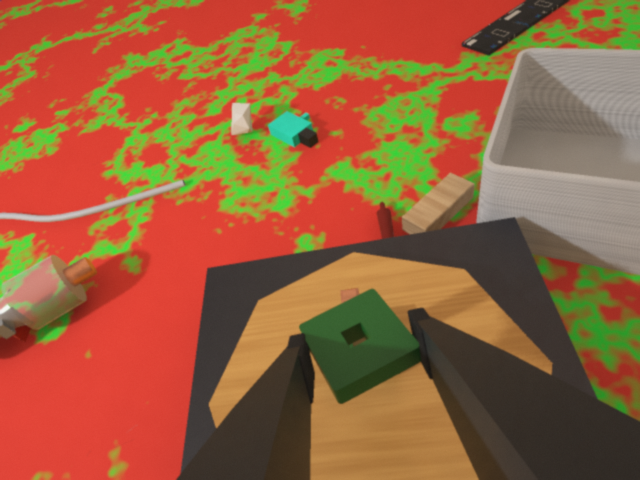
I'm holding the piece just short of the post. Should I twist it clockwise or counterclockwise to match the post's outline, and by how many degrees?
Clockwise, 23 degrees.

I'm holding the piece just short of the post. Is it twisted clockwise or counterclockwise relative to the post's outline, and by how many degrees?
Counterclockwise, 23 degrees.

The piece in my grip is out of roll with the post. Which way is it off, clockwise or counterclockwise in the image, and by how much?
Counterclockwise, by 23°.

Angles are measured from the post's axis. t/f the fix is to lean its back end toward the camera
true

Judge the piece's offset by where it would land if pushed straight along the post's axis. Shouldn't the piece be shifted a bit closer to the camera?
No

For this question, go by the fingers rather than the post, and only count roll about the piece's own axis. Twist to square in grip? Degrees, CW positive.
+18°

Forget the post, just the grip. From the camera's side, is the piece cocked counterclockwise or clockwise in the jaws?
counterclockwise
